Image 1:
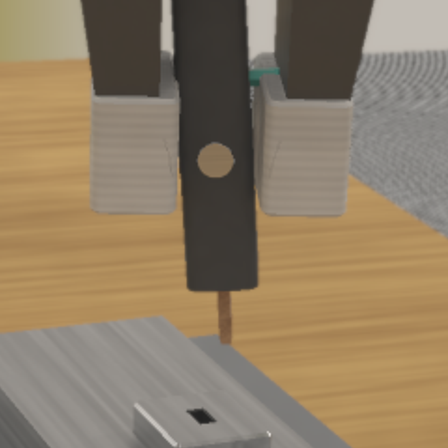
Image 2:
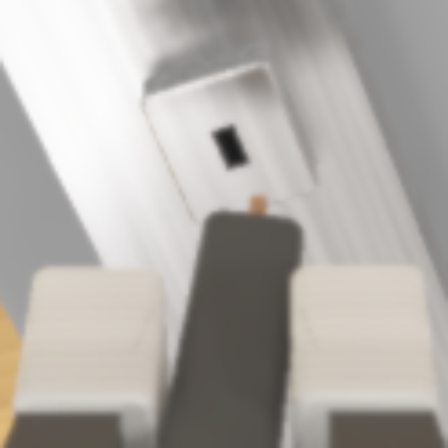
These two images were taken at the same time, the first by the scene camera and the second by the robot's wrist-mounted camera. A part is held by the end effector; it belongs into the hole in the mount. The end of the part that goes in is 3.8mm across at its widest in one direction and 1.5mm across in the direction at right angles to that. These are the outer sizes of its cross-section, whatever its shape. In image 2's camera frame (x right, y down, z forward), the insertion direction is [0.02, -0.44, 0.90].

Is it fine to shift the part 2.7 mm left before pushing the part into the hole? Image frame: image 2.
Not yet. Tilt the part's tail end 5° right, pivoting on its tip. Turn it 24° counterclockwise, as seen from its tail end. Then make that move, and guide it straight in.
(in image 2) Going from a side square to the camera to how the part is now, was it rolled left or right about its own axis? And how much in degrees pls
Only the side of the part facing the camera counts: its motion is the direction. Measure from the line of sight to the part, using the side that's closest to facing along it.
left, 3°
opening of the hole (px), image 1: [201, 416]
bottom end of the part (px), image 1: [226, 340]
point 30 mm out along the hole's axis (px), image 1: [209, 184]
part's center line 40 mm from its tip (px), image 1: [210, 20]
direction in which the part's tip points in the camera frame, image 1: [0.05, 0.96, 0.29]
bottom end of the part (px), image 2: [258, 208]
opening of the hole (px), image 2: [230, 147]
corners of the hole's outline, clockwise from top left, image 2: [212, 132], [232, 125], [248, 162], [228, 169]
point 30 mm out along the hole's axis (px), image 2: [224, 346]
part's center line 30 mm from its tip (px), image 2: [224, 434]
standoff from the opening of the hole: 10.2 mm
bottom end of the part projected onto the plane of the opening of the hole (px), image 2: [259, 148]
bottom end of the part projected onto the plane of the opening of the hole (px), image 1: [223, 416]
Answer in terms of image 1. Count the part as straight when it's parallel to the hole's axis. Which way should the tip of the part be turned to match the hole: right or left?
Left
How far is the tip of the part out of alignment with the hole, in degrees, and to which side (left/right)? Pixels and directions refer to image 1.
5 degrees, right
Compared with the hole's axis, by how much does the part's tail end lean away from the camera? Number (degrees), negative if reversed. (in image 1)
0
